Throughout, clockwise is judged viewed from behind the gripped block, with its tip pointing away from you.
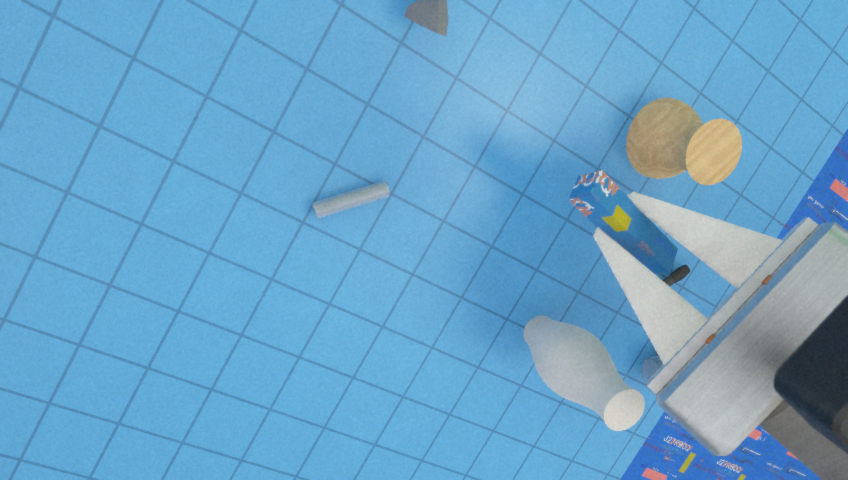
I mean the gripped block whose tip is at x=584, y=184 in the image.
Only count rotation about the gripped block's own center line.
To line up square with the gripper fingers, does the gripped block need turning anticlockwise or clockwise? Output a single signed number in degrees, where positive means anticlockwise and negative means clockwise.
32
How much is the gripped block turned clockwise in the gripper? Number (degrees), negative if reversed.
32
